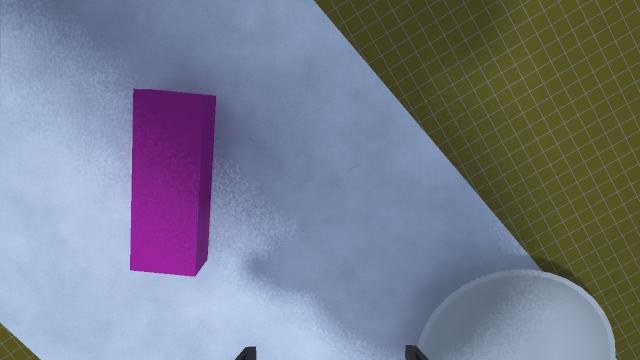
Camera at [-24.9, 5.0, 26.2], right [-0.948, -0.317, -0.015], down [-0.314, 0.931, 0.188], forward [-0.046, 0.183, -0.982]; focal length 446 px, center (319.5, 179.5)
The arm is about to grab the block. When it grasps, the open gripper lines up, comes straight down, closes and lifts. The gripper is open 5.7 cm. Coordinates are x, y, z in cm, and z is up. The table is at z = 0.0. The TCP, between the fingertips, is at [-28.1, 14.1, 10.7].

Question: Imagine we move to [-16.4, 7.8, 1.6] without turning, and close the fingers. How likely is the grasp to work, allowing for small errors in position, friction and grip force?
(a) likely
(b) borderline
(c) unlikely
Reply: b

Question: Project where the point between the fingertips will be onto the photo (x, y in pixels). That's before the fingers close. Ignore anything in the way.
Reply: [161, 93]

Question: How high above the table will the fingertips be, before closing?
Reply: 1.6 cm

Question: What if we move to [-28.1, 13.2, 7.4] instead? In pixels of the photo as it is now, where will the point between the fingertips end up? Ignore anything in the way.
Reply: [335, 291]

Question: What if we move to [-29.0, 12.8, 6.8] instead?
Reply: [356, 285]

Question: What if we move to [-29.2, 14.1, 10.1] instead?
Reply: [356, 351]

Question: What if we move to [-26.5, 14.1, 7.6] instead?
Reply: [295, 302]
